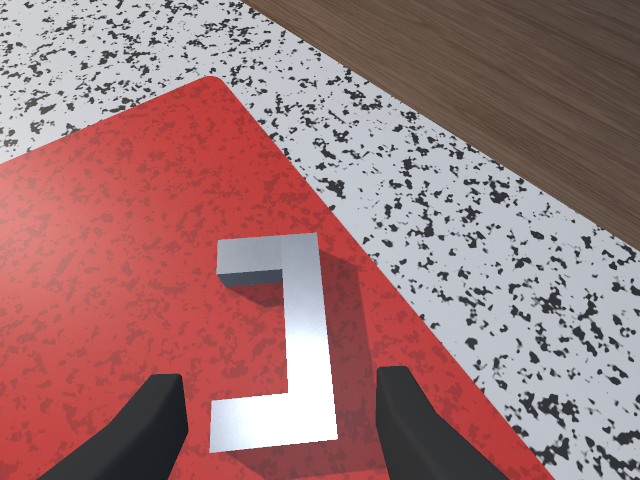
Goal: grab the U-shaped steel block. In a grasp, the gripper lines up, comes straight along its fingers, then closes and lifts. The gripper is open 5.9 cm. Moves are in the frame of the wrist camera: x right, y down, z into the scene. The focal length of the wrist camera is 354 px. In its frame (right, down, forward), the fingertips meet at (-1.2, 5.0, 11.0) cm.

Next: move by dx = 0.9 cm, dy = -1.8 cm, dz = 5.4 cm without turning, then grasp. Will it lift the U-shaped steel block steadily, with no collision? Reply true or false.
true

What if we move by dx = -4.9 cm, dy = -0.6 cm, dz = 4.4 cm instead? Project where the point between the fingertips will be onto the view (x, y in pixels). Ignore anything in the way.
(179, 341)

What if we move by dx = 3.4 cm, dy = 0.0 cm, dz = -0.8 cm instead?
(395, 413)
